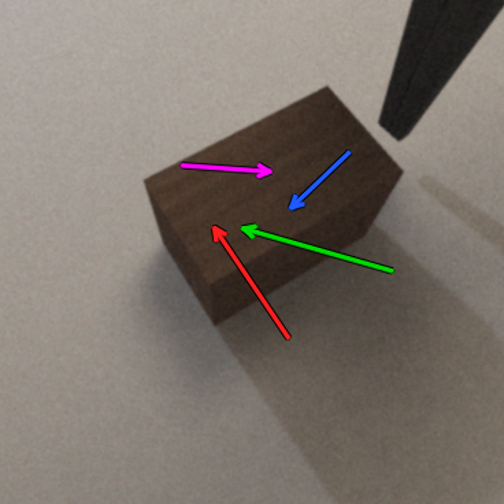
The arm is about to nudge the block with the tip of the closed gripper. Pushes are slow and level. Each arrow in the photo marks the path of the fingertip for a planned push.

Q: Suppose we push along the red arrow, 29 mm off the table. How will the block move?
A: It slides, and turns clockwise by about 35° (seen from above).
